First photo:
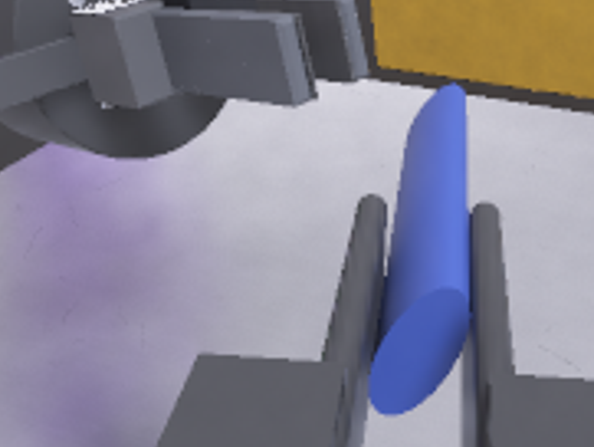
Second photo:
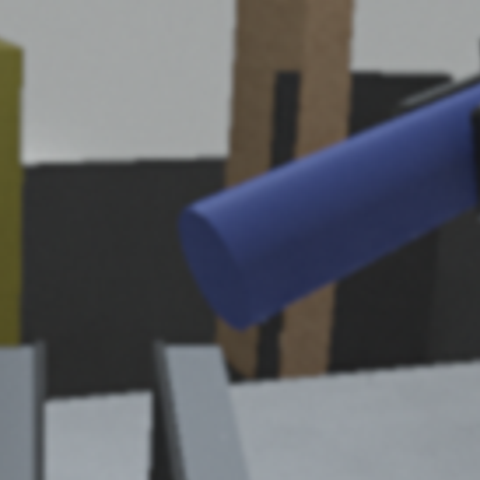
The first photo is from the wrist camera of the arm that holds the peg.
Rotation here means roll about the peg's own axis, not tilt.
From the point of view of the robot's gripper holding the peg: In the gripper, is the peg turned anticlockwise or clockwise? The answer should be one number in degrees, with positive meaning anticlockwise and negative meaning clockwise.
-25

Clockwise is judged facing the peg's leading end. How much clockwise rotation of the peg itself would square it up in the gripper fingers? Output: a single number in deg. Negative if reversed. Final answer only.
25

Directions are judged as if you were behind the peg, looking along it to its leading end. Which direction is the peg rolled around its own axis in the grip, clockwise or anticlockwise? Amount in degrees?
25° clockwise
